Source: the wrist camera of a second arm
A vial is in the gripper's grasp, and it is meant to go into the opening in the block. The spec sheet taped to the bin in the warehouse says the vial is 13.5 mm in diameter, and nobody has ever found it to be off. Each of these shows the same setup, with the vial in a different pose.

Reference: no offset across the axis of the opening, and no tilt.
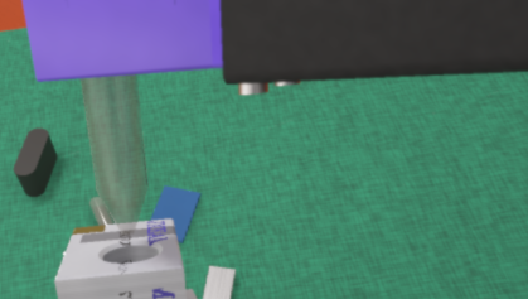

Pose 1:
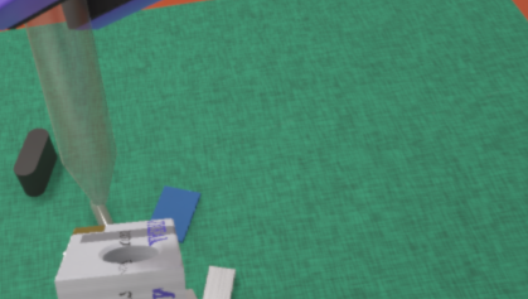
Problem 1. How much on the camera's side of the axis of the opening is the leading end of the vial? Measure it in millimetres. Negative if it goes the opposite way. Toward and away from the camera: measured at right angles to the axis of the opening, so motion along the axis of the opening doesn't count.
4.3
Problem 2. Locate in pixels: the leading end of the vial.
(100, 202)

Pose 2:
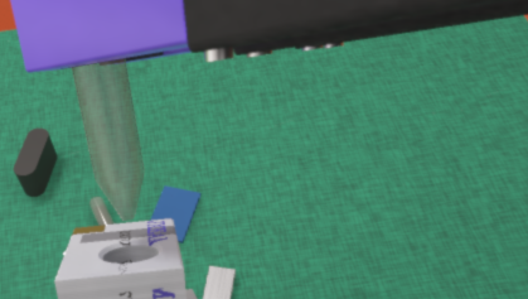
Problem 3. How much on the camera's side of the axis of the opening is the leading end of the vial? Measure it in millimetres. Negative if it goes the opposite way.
-4.7
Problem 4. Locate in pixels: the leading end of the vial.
(128, 218)

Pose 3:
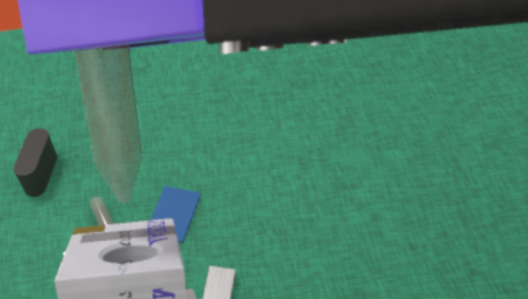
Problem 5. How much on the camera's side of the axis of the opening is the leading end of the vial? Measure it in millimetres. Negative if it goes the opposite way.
-12.7
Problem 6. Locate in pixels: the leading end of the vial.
(124, 200)

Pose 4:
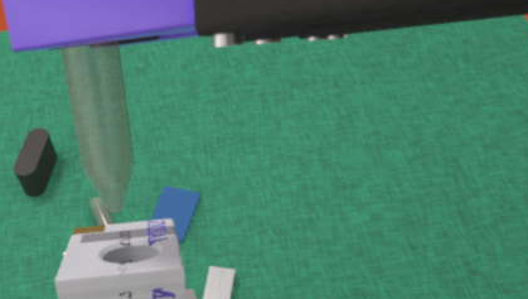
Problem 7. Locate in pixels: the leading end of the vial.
(116, 211)

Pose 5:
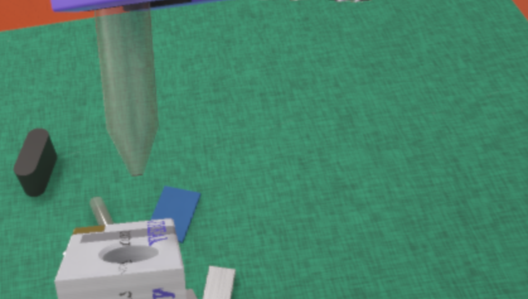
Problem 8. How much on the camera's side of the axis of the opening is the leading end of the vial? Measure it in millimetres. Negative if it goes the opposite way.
-3.1
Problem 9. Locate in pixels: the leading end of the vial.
(137, 175)

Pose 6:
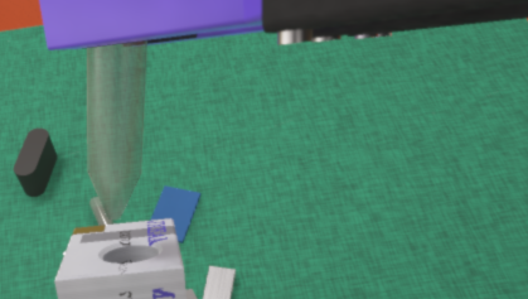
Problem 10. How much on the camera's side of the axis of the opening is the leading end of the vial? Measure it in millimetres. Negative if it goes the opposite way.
3.5
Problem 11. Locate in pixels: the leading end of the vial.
(113, 217)

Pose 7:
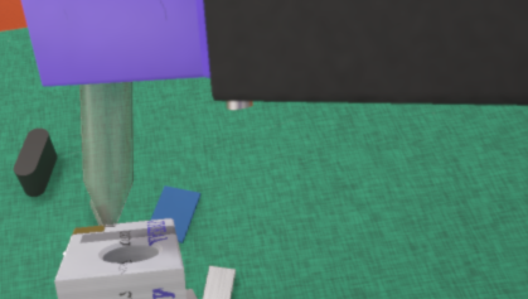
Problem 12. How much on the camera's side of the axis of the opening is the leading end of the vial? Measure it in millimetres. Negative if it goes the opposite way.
-2.9
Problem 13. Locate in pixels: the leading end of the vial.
(109, 226)
